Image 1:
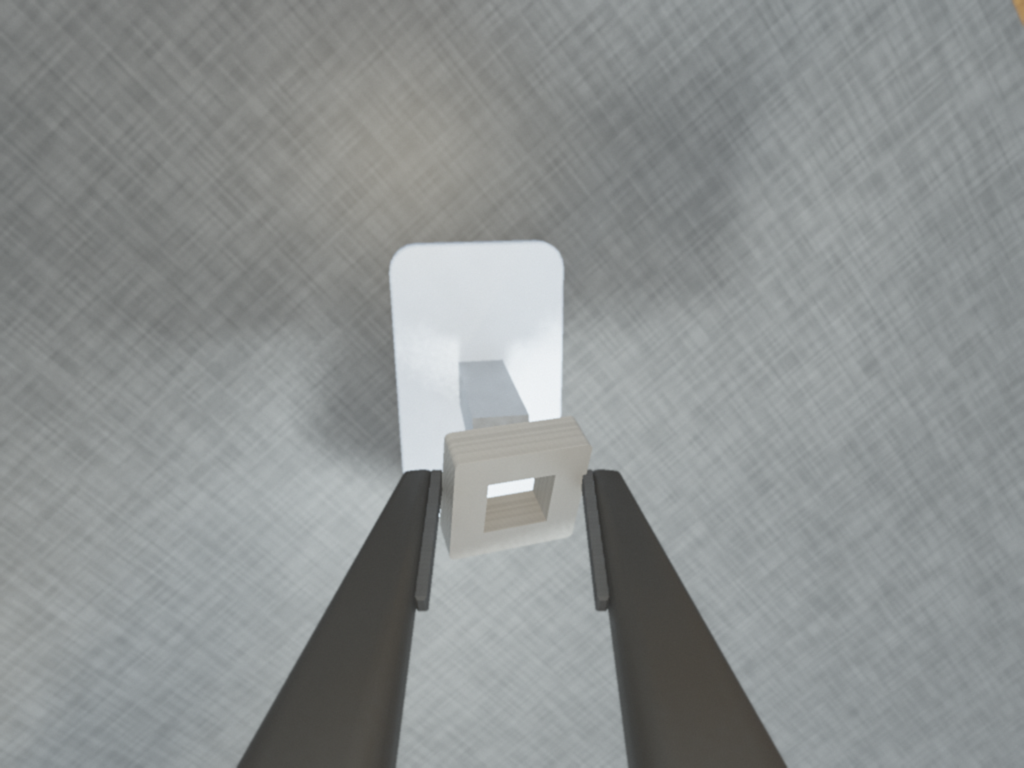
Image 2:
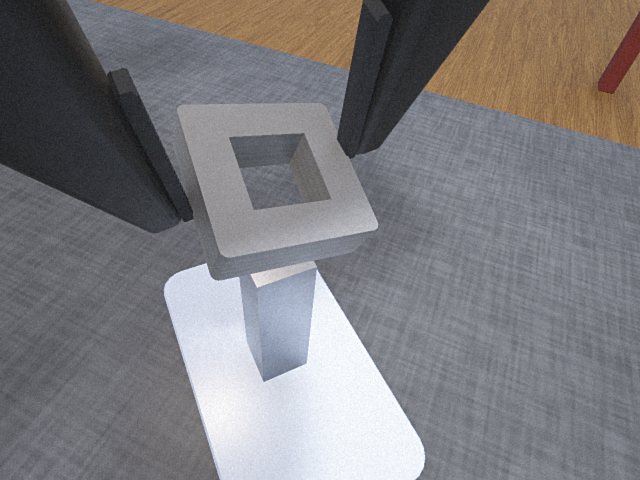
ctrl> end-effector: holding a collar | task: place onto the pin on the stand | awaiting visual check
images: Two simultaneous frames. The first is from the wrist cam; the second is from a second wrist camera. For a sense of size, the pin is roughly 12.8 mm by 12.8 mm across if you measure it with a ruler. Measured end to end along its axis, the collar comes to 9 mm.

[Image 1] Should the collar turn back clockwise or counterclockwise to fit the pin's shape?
counterclockwise
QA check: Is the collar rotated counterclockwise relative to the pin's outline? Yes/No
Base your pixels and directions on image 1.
No
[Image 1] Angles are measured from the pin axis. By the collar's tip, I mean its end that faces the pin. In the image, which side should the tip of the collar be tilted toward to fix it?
Right
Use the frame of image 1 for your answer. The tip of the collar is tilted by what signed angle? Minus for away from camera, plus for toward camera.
+21°
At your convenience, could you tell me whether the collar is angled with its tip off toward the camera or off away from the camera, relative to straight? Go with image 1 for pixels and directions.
Toward
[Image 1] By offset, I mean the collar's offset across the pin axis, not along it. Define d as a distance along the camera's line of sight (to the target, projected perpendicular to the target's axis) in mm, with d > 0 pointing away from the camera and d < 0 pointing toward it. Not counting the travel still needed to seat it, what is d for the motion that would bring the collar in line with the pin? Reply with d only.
1
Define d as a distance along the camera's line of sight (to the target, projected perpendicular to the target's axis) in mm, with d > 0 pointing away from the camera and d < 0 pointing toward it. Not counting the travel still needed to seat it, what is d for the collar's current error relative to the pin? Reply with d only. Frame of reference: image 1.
-1
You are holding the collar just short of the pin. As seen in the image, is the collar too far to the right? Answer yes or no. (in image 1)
No
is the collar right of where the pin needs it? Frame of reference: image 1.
no
